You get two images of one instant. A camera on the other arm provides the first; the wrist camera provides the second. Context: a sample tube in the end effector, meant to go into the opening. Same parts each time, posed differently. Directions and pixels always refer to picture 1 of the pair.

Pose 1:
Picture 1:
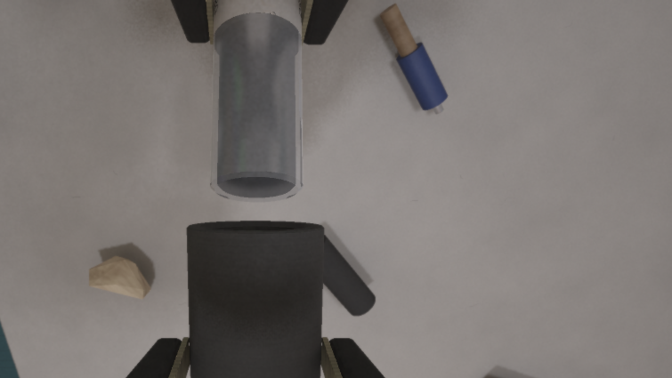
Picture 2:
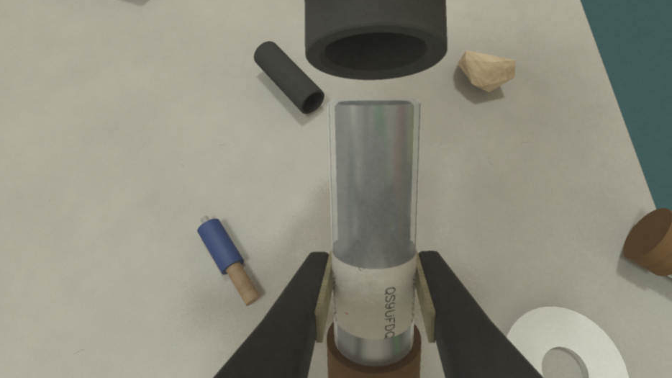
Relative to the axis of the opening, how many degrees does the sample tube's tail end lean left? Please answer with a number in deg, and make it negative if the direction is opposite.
0
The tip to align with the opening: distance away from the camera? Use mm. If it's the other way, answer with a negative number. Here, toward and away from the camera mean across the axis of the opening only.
-5.4
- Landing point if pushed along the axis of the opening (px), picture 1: (256, 223)
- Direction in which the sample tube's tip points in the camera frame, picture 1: [-0.01, 0.99, -0.15]

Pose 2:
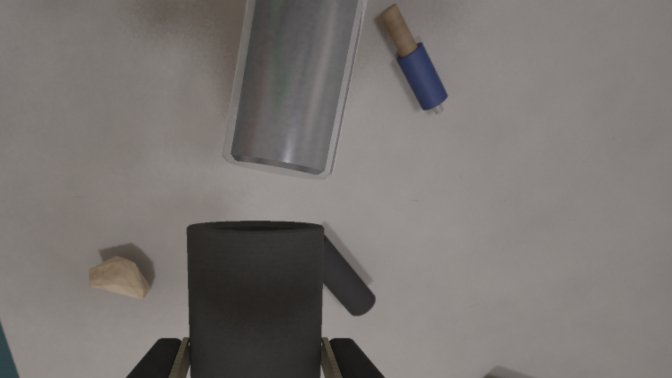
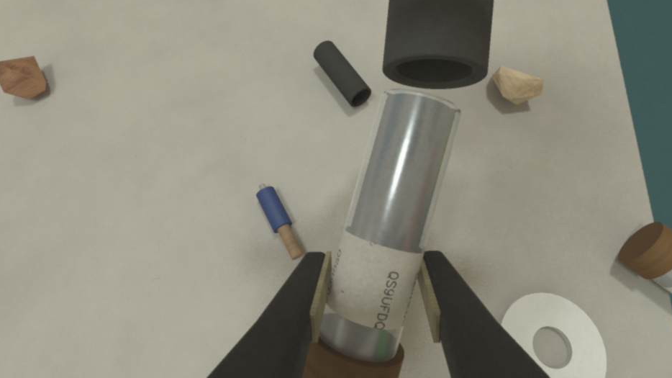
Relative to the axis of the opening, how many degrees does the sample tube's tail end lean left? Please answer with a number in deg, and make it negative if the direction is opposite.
-10
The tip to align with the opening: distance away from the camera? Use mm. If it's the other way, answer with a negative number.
12.8
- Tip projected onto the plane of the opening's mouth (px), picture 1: (275, 230)
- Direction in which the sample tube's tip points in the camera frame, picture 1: [-0.17, 0.98, 0.13]

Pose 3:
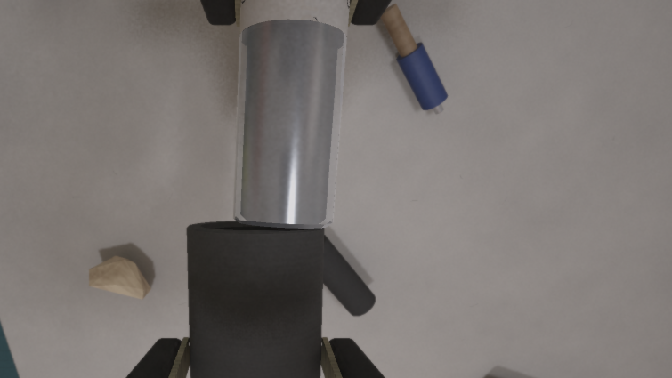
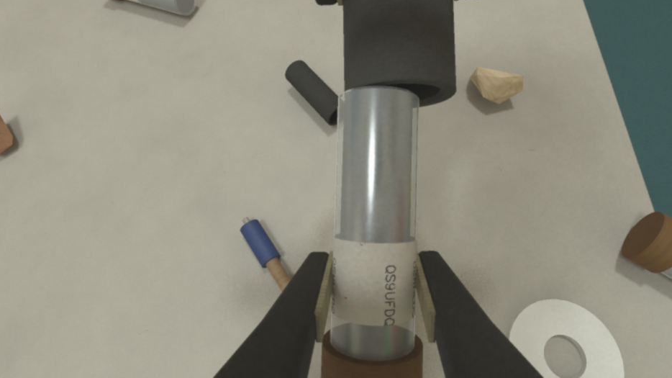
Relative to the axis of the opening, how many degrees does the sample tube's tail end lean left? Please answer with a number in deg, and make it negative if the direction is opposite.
-3
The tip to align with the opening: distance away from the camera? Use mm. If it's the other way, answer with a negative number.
3.2
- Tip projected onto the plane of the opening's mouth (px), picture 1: (282, 226)
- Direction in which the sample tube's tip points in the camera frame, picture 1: [-0.05, 0.99, 0.16]

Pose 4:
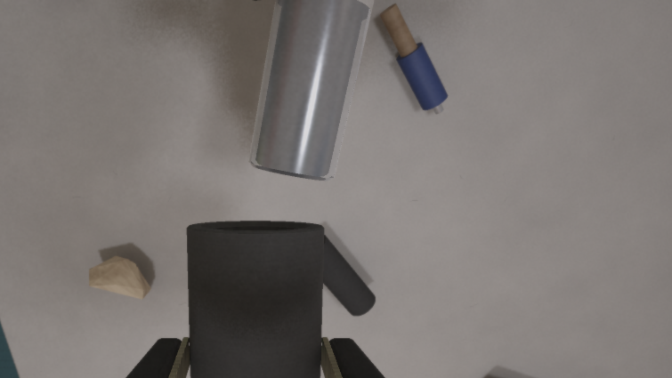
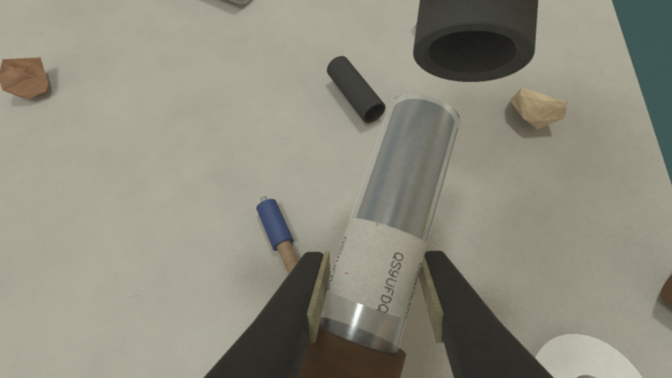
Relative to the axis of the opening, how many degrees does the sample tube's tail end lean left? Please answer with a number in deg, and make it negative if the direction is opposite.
-10
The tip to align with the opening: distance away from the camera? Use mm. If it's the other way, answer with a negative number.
-14.6
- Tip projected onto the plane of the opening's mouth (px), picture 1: (290, 221)
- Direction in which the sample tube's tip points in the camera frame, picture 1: [-0.17, 0.95, 0.27]
